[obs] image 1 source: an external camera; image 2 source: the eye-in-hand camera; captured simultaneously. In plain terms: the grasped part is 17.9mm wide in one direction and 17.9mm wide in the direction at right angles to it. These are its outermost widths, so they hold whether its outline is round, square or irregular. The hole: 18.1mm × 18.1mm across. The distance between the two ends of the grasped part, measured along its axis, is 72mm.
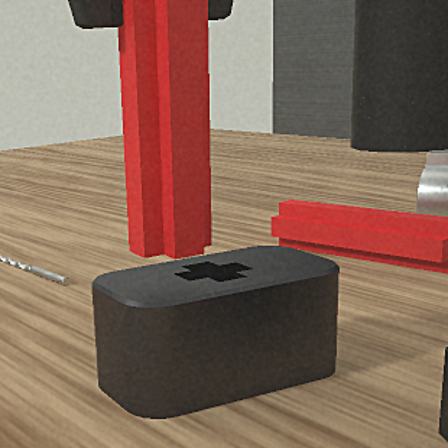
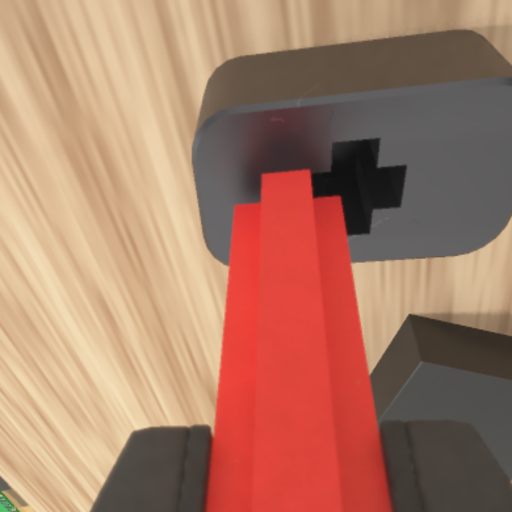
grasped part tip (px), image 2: [287, 221]
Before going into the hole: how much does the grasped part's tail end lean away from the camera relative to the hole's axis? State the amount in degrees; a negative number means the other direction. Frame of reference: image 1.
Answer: -1
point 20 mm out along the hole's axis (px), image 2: [366, 252]
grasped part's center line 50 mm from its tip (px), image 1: [162, 21]
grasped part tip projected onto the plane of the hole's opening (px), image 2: [286, 199]
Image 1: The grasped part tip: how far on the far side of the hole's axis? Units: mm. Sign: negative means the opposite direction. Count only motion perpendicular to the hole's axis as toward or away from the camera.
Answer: -6
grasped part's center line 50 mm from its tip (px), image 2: [294, 455]
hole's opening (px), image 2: [352, 191]
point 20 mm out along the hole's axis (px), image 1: [212, 189]
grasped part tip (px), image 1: [170, 248]
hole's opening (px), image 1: [213, 271]
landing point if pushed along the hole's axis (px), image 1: [171, 279]
